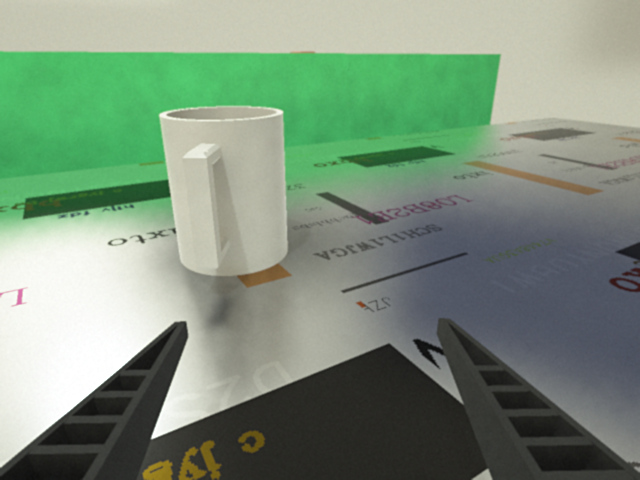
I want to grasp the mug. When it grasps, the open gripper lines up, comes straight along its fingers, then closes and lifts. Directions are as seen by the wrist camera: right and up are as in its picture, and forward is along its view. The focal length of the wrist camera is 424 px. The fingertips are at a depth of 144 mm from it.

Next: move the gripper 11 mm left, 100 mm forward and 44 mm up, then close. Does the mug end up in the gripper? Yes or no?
No
